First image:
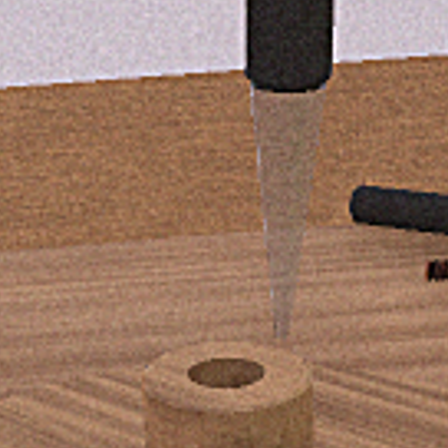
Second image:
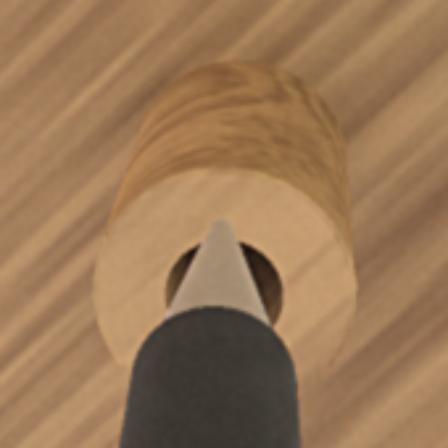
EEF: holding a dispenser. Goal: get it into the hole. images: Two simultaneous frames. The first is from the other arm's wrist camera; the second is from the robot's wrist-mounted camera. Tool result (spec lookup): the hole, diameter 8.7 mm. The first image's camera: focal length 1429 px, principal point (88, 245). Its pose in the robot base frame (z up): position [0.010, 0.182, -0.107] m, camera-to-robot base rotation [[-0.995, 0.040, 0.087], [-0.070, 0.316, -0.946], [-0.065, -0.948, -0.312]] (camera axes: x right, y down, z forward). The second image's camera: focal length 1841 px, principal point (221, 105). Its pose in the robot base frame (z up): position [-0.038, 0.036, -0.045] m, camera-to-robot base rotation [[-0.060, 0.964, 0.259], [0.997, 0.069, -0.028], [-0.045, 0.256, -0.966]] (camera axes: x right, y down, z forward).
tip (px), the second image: (221, 230)
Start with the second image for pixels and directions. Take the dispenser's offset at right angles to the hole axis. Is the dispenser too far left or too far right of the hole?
left
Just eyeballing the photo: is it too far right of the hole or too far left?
It's too far left.
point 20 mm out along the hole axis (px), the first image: (219, 201)
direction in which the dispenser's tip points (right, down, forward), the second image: [0.01, -0.22, 0.98]
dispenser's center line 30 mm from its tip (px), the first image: (288, 71)
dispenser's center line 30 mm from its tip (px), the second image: (213, 387)
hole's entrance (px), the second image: (224, 295)
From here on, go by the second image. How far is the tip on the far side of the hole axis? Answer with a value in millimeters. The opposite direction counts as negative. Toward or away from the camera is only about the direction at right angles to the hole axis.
-6
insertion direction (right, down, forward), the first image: [0.07, 0.95, 0.31]
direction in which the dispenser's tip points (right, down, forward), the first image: [0.02, 0.94, 0.34]
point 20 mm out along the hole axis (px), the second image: (210, 409)
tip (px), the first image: (282, 336)
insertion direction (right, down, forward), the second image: [0.05, -0.26, 0.97]
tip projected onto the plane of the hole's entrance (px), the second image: (223, 212)
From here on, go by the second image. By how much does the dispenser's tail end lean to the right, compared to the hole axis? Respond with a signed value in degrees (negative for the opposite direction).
+1
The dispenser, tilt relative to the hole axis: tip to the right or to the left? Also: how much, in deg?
left, 1 degree
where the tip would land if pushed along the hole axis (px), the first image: (282, 369)
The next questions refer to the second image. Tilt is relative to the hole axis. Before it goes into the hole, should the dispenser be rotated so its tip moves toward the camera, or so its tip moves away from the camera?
It should be rotated so its tip moves toward the camera.
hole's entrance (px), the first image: (226, 372)
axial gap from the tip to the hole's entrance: 4 mm
